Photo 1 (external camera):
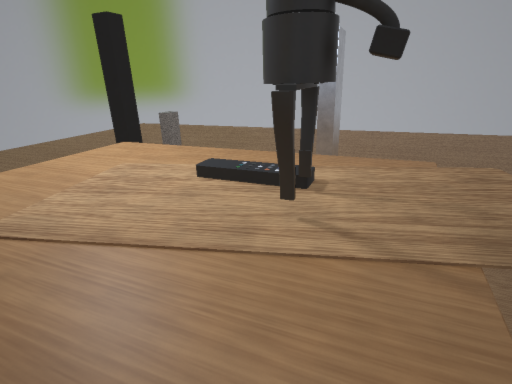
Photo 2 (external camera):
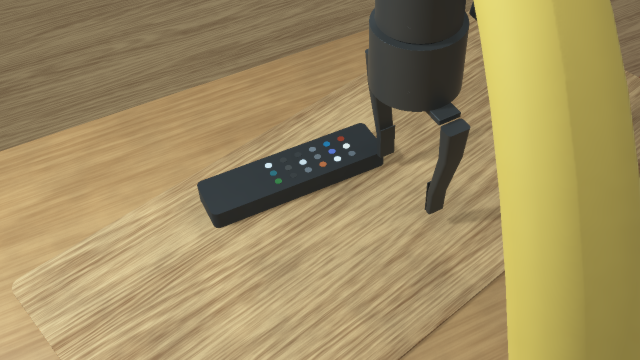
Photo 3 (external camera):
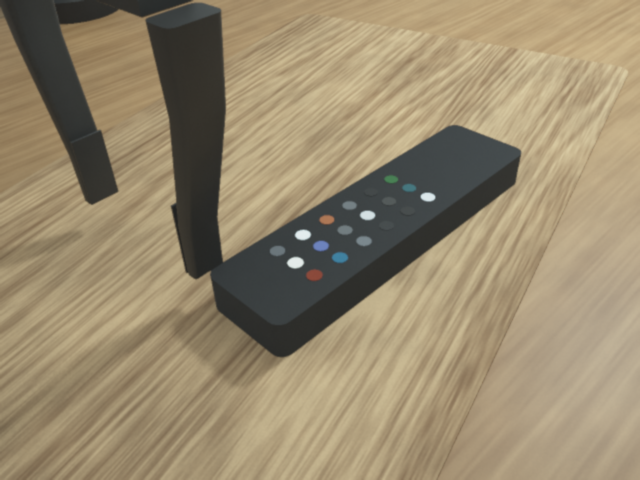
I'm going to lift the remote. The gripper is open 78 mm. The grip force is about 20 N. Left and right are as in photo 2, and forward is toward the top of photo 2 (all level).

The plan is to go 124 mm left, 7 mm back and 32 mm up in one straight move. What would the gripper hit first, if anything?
Nothing
